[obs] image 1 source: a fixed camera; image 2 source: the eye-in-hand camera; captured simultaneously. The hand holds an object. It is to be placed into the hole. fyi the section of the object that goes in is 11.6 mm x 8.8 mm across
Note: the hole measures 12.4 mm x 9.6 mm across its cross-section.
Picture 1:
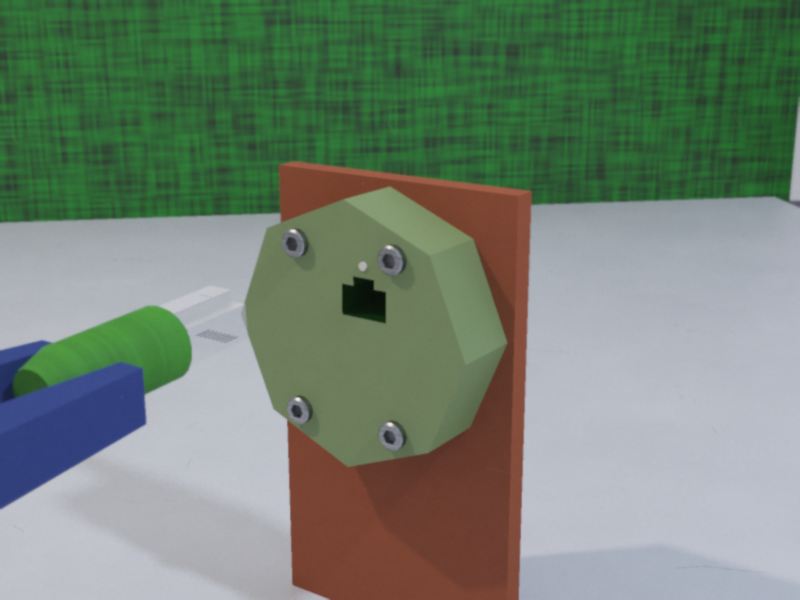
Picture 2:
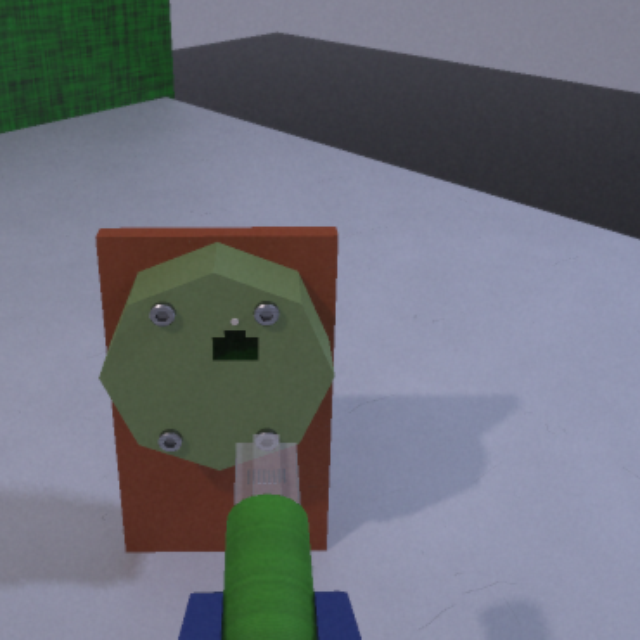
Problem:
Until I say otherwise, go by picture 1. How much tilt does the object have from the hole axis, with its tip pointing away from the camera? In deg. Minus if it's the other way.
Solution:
-1
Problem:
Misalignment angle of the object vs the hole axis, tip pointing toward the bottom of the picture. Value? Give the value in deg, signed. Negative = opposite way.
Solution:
-3
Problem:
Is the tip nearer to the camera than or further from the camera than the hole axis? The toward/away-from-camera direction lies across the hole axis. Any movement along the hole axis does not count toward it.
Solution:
Nearer
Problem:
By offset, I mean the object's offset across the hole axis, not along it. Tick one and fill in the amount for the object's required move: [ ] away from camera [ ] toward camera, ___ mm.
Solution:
Away from camera, 12.2 mm
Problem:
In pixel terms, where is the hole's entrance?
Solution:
(363, 303)
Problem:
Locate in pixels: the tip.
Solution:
(223, 315)
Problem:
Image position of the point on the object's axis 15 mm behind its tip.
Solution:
(164, 341)
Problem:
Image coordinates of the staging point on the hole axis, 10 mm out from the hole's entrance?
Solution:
(336, 314)
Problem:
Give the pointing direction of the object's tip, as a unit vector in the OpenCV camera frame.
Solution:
[0.57, -0.29, 0.77]
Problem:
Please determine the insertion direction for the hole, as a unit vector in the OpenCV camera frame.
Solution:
[0.58, -0.24, 0.78]
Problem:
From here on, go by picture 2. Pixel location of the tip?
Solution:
(266, 454)
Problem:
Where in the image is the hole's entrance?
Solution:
(235, 348)
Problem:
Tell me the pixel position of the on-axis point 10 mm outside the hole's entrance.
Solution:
(234, 371)
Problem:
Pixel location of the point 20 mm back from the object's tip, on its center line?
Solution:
(267, 545)
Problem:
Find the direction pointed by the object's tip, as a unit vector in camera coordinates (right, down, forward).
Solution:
[0.00, -0.40, 0.91]
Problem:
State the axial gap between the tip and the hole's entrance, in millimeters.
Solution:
53.2
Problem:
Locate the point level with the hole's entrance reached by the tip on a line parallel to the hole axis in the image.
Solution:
(263, 309)
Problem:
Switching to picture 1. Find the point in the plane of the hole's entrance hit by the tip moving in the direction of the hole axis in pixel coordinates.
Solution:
(391, 255)
